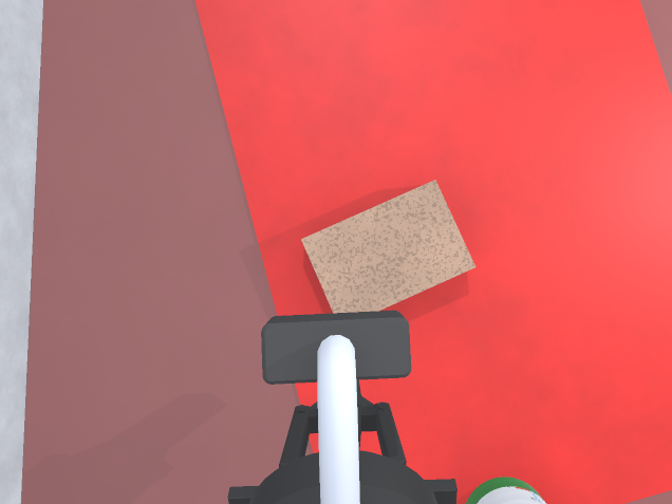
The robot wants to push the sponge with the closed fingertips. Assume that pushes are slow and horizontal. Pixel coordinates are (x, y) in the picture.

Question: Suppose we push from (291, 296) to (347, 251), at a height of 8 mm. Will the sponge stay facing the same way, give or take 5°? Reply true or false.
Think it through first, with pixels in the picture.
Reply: In the picture, it goes mostly right.
The center of mass is at (386, 253).
The push's line passes above the center of mass.
Pushing right, above the center of mass, turns it clockwise.
Answer: false
